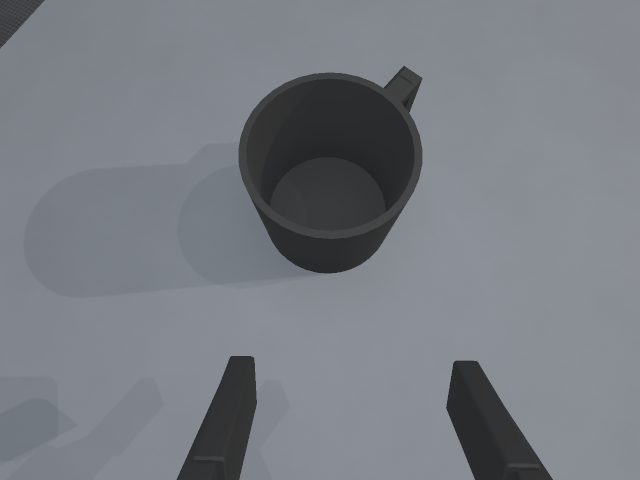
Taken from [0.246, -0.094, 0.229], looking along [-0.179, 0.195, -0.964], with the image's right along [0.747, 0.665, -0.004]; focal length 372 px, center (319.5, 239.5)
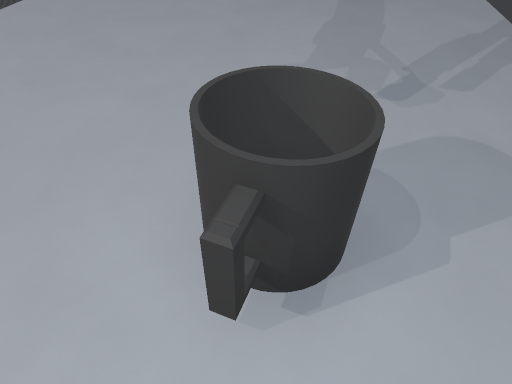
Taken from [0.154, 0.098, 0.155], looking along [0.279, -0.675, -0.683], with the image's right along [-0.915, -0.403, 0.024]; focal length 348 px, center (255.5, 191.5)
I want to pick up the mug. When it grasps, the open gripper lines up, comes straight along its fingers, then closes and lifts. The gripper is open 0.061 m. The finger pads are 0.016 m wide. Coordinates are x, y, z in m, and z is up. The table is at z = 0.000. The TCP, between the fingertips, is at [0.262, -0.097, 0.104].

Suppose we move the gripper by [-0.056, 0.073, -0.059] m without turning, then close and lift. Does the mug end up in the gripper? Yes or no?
No

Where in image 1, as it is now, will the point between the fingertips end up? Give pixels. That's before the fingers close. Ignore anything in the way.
[352, 187]

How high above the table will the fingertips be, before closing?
0.045 m
